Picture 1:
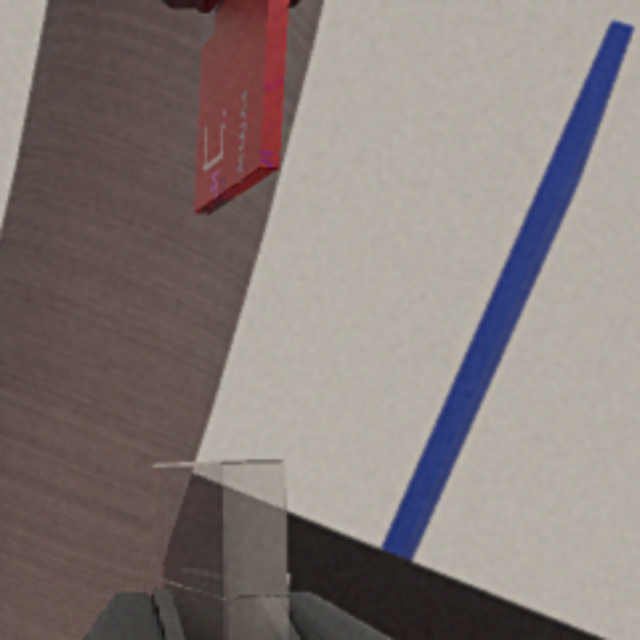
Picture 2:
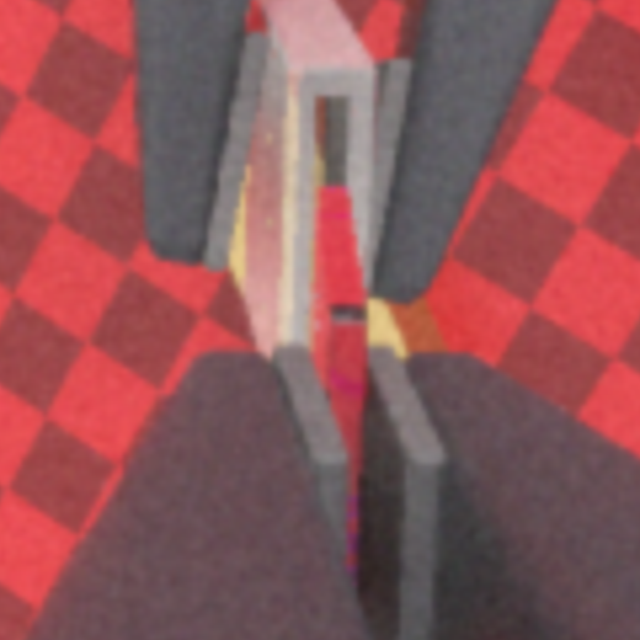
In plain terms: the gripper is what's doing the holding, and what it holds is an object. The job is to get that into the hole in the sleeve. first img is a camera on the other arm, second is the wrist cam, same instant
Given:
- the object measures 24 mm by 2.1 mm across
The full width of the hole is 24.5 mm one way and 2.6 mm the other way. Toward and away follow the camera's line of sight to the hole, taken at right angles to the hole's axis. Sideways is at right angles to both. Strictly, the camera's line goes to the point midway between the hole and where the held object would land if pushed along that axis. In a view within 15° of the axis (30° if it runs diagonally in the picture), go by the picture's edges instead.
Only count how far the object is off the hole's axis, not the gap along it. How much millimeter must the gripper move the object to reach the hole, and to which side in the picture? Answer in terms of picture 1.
2.8 mm to the left
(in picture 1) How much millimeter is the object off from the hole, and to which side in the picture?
2.8 mm to the right
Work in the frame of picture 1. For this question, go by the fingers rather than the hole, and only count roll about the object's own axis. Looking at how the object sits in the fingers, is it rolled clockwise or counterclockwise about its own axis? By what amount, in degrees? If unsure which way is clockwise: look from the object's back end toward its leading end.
0°
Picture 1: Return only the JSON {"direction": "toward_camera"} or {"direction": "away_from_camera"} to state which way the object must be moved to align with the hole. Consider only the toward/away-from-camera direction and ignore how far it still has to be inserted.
{"direction": "toward_camera"}
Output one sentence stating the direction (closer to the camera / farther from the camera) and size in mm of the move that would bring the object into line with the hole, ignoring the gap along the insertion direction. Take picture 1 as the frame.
Move it 0.9 mm closer to the camera.
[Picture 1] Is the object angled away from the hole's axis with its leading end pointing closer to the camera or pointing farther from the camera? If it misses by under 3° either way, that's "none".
none
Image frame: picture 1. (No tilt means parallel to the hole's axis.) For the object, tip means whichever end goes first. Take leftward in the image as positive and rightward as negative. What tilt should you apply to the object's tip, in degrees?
-4°
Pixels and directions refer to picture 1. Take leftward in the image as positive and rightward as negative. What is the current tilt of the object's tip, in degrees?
4°
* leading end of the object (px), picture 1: [233, 193]
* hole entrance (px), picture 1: [212, 461]
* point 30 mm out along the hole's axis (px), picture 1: [206, 184]
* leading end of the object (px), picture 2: [326, 360]
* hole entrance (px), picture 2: [327, 250]
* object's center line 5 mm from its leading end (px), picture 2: [328, 382]
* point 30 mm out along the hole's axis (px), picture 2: [372, 364]
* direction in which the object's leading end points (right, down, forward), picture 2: [0.09, -0.28, 0.96]
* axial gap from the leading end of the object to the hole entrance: 29.1 mm
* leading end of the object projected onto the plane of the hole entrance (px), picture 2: [288, 250]
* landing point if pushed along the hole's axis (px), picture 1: [238, 460]
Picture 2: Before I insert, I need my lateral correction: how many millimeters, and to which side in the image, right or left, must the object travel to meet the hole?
2.8 mm, right
